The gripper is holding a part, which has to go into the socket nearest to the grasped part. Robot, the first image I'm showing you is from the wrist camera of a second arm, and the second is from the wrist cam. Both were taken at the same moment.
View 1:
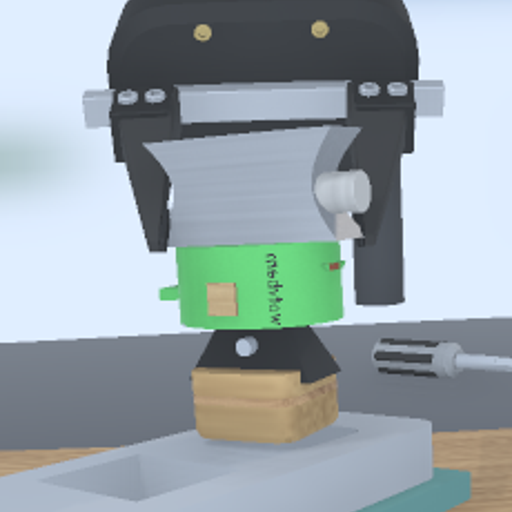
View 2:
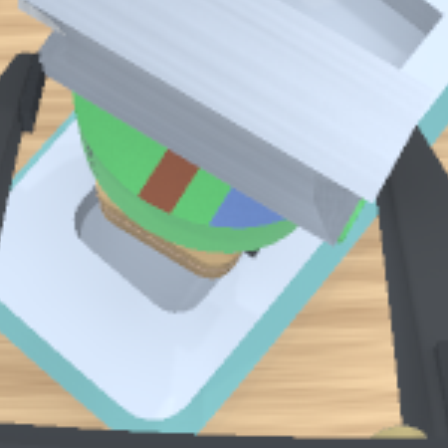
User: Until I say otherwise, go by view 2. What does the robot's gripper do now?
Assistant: Swing the part's rear end 2 deg toward the bottom of the picture, pivoting on its leading end. Turn it 9 deg clockwise, as seen from its rear end. Move the part 4.3 mm to the left and 5.0 mm toward the bottom of the picture. Then slide it straight in.
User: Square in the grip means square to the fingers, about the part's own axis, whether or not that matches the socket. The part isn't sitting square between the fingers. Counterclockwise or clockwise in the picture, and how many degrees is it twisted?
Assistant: Clockwise, 29°
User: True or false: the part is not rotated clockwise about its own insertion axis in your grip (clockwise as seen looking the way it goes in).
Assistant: False
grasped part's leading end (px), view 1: (268, 428)
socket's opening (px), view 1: (285, 434)
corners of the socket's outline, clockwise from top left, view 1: (202, 439), (275, 419), (367, 429), (297, 451)
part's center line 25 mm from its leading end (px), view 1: (261, 329)
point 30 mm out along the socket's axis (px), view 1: (281, 317)
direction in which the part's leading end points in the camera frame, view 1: [0.05, 0.99, 0.16]
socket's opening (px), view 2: (171, 215)
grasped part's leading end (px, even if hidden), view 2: (193, 187)
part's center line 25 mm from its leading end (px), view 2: (200, 149)
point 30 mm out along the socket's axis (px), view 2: (169, 181)
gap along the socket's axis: 2.8 mm
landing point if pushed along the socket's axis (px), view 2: (193, 190)
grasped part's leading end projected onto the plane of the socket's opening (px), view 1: (269, 438)
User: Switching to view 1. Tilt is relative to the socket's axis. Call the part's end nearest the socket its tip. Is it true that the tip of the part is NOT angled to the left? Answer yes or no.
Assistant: yes
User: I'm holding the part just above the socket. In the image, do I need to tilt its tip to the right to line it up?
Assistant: No
